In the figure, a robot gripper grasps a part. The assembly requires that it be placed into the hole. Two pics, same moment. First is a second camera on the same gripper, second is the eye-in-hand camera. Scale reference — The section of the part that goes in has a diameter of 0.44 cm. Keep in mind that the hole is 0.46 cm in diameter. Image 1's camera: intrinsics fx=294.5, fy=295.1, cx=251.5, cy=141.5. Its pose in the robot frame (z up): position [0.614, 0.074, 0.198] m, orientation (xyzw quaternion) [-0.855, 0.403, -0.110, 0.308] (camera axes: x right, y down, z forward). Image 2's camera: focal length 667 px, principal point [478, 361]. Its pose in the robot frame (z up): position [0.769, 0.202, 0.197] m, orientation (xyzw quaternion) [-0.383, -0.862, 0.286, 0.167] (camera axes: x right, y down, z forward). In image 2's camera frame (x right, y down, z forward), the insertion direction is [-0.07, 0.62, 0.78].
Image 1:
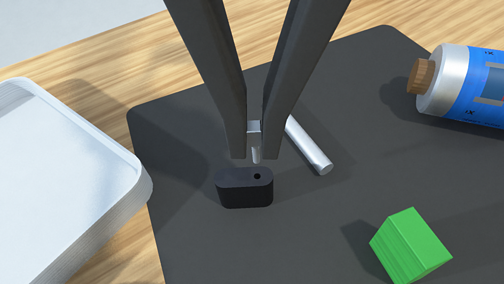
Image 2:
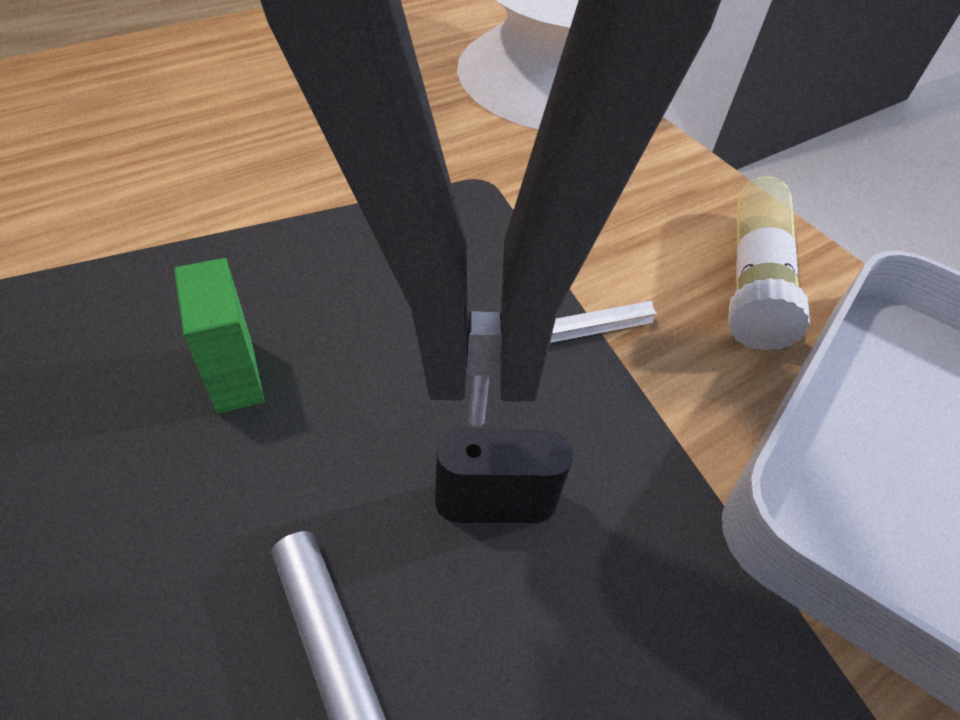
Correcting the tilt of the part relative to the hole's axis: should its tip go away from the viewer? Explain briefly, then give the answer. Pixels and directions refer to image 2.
If it were straight, the part would be seen about 34° from end-on
It's seen about 38° from end-on
Its tail end leans 38 - 34 = 4° away from the viewer, so its tip points toward the viewer
=> yes
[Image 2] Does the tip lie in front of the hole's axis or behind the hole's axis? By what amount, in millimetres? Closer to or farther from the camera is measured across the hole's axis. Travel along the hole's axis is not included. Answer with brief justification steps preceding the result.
Image 2: tip at [476, 421], hole at [473, 450]
Image 1: tip at [256, 161], hole at [257, 176]
Let g be the gap along the axis, d the offset away from image 2's camera, and s the offset to the right in image 2
s ≈ -0.3 mm
In image 2 it looks 7.8 mm out along the axis: 0.52 g + 0.86 d = 7.8
In image 1 it looks 9.3 mm out along the axis: 0.52 g - 0.84 d + 0.14 s = 9.3
Solving: g = 16.5 mm, d = -0.9 mm
=> in front, 0.9 mm
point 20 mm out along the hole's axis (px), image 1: [255, 158]
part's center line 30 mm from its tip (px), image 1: [254, 133]
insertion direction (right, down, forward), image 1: [0.06, 0.62, 0.79]
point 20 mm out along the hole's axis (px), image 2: [478, 411]
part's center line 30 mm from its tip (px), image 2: [483, 342]
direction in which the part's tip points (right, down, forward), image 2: [-0.06, 0.68, 0.73]
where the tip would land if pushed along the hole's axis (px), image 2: [472, 453]
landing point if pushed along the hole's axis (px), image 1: [257, 175]
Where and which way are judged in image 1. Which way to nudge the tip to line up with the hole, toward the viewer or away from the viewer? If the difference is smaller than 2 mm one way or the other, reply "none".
none
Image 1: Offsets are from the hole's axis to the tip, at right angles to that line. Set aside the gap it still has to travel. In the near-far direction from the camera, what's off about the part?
It's too far from the camera.
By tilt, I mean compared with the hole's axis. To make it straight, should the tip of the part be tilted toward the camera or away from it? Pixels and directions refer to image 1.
The tip should be tilted 5° toward the camera.
